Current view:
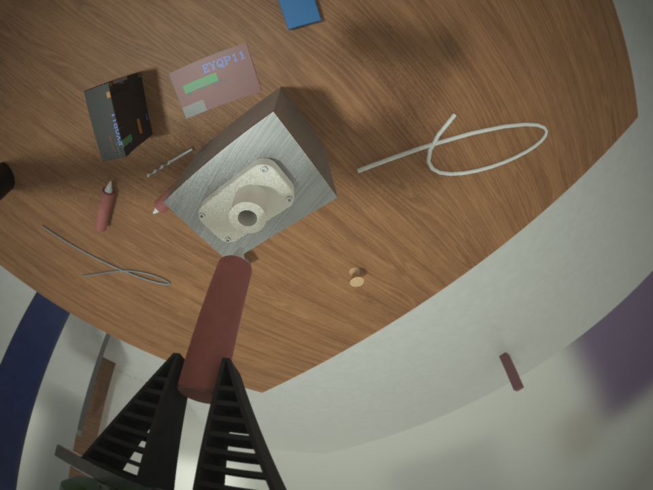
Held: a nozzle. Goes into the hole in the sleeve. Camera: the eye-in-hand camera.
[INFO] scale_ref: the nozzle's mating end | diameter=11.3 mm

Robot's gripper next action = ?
Swing the nozzle's tail end 5 degrees right, pivoting on its leading end. Then slide it straight in.
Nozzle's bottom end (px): x=241, y=248
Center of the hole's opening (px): x=247, y=218
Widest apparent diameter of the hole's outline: 19 px
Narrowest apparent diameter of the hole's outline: 16 px
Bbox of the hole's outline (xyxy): [237, 210, 257, 226]
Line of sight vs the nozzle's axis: 43 degrees
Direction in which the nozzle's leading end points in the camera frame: [0.00, -0.64, 0.77]
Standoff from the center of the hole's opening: 0.0289 m
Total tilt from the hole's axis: 6 degrees
